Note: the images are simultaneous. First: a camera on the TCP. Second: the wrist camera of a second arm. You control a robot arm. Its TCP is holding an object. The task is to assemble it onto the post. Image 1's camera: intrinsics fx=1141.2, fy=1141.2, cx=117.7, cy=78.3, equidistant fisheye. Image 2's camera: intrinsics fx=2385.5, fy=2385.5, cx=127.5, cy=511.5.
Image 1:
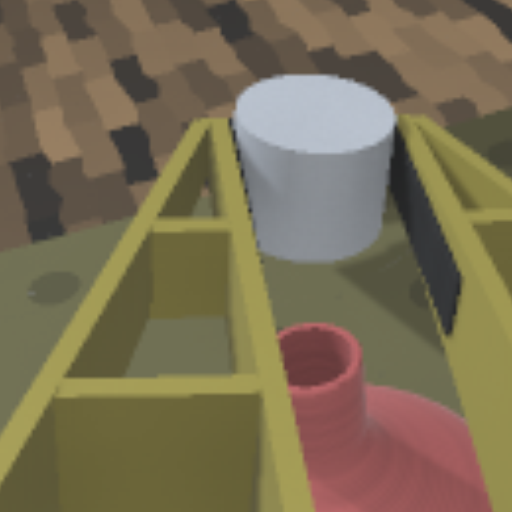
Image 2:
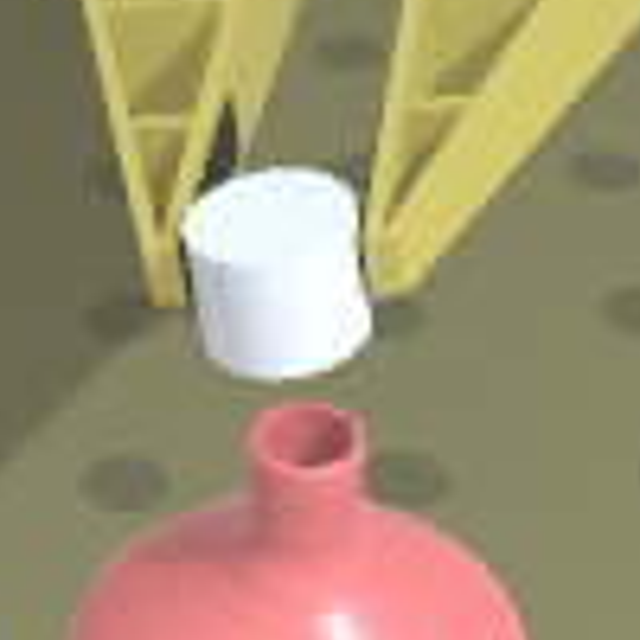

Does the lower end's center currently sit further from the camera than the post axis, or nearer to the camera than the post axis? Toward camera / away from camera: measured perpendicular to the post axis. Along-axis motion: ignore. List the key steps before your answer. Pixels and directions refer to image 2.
Image 2: lower end at (289, 330), post at (306, 436)
Image 1: lower end at (305, 218), post at (309, 356)
Let g be the gap along the axis, d the offset away from image 2's camera, and s the offset to the right in image 2
s ≈ -2.2 mm
In image 2 it looks 10.8 mm out along the axis: 0.78 g + 0.63 d = 10.8
In image 1 it looks 15.7 mm out along the axis: 0.73 g - 0.67 d - 0.13 s = 15.7
Solving: g = 17.2 mm, d = -4.2 mm
=> Nearer

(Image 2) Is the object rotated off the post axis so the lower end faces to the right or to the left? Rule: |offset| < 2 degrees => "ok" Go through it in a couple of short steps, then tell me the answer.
Lower end at (289, 330)
10 mm back along its center line: (274, 250)
If it were straight, that would be at (291, 250)
The difference has a component of 17.3 px to the left
At about 9.99 px/mm, that's 17.3 / 9.99 = 1.7 mm
Its tail end leans asin(1.7 / 10) = 10° that way, so its lower end points to the right
=> Right

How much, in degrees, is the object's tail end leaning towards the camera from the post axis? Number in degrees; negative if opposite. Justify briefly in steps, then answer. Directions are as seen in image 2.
If it were straight, the object would be seen about 54° from end-on
It's seen about 55° from end-on
Its tail end leans 55 - 54 = 1° further from the camera, so its lower end points nearer to the camera
=> -1

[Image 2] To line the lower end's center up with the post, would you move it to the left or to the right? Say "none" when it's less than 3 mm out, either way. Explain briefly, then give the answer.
Lower end at (289, 330), post at (306, 436)
Gap along the axis ≈ 17.2 mm
Pushed straight on, it lands at (284, 459)
Its miss has a component of 20.6 px to the left
Scale that way ≈ 9.26 px/mm
Offset = 20.6 / 9.26 = 2.2 mm
=> none
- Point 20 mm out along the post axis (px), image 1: (294, 223)
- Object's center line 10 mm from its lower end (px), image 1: (312, 143)
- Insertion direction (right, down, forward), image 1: [0.18, 0.87, 0.46]
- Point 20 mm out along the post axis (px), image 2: (312, 286)
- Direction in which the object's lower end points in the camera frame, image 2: [0.19, 0.76, 0.62]
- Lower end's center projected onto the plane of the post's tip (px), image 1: (318, 330)

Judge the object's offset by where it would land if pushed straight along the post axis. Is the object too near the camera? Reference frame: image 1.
No

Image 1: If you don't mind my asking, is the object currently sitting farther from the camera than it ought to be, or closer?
farther
